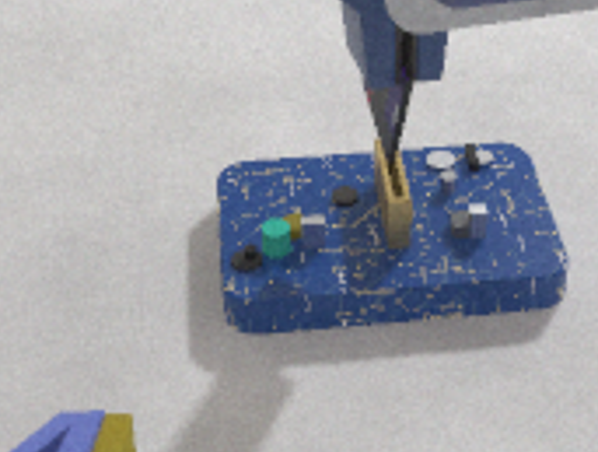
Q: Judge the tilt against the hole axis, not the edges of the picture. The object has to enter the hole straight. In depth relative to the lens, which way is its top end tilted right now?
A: Toward the lens

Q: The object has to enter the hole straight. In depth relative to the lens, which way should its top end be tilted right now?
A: Away from the lens

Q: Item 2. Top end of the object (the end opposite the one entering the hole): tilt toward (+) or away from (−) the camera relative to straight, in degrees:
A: 20°

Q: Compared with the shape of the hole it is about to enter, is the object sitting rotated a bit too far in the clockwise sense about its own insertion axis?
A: No

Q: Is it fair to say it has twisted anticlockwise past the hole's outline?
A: Yes

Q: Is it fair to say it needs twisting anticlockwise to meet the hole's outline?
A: No

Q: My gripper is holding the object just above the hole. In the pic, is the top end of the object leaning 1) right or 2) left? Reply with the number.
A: 1

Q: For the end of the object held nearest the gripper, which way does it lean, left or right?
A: right

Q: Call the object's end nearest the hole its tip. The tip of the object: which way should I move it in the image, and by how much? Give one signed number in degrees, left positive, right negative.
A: -7°

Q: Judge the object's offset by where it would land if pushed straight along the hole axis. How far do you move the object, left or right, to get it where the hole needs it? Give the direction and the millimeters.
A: 3.4 mm right

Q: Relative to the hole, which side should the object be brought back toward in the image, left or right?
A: Right
